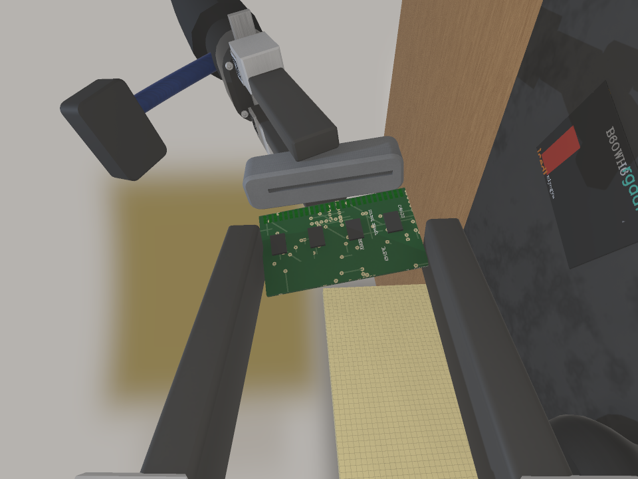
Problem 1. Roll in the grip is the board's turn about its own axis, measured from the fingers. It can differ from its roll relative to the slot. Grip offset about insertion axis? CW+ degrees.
-3°
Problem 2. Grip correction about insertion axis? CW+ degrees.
+3°
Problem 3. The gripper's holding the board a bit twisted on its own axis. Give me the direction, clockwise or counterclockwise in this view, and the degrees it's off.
Counterclockwise, 3°
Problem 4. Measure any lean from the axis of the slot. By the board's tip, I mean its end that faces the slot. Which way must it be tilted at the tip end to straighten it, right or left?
right
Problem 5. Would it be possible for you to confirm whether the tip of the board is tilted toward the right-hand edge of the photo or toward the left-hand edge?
It is tilted toward the left-hand edge.
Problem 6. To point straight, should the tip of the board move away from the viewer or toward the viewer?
away
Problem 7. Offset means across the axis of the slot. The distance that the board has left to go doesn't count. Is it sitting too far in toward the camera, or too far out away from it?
Too far in toward the camera
